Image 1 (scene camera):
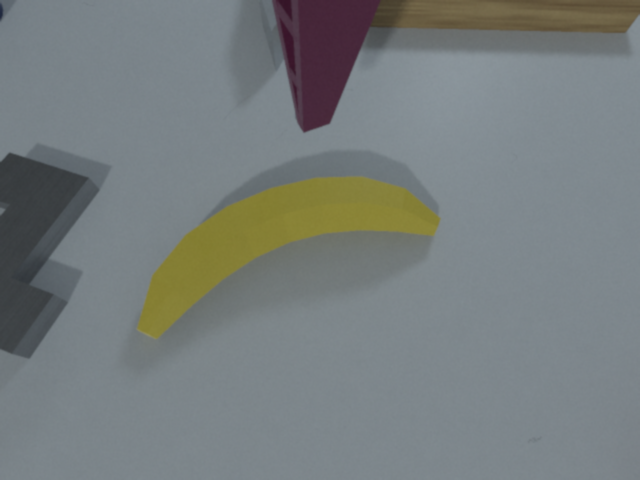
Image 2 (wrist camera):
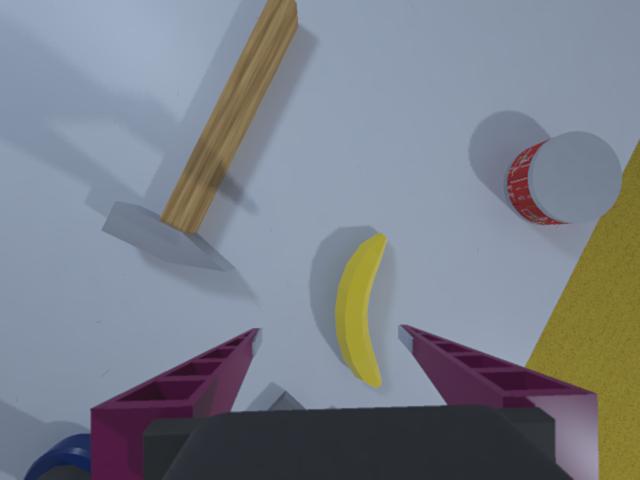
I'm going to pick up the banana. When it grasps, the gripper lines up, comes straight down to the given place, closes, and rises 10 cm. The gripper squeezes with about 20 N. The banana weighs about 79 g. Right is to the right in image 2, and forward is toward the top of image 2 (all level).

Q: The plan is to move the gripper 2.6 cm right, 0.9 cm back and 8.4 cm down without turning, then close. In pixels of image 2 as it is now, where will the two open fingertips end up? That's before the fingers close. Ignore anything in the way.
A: (306, 310) and (395, 309)

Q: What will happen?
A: It's held firmly, and lifts cleanly.

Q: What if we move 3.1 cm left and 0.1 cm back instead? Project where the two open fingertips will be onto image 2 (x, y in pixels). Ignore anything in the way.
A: (215, 335) and (351, 332)

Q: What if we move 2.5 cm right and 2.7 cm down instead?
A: (303, 320) and (418, 318)

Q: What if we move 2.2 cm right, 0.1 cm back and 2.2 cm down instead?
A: (298, 324) and (416, 321)

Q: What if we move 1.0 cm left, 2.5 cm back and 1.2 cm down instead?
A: (252, 363) and (377, 359)

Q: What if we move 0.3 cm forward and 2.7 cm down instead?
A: (270, 317) and (385, 314)

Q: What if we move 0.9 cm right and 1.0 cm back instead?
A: (276, 349) and (411, 345)

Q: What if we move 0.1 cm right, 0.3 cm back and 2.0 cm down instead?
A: (270, 327) and (390, 325)

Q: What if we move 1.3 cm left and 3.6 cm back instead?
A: (243, 389) and (378, 385)
